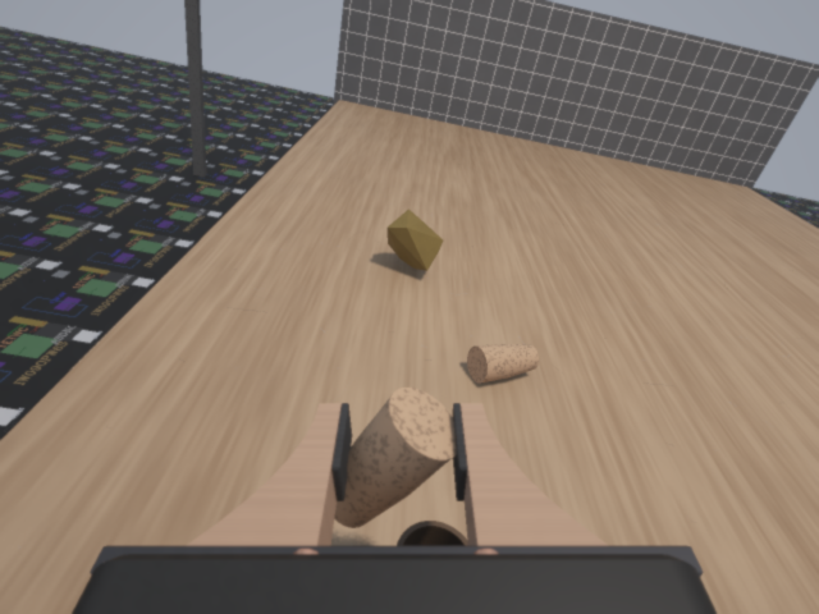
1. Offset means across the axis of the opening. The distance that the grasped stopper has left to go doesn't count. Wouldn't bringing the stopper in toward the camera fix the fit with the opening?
Yes

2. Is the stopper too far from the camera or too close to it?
Too far from the camera, by 1.1 mm.

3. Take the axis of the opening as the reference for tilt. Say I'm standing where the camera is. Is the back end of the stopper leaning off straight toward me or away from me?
Away

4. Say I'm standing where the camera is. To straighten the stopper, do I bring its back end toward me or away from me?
Toward

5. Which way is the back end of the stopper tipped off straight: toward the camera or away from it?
The back end is tipped away from the camera.

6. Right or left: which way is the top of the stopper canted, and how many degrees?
Right, 22 degrees

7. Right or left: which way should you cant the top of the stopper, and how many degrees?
Left, 22 degrees

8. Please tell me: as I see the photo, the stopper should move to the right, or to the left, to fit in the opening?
To the right

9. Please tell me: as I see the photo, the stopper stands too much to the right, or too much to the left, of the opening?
Too much to the left
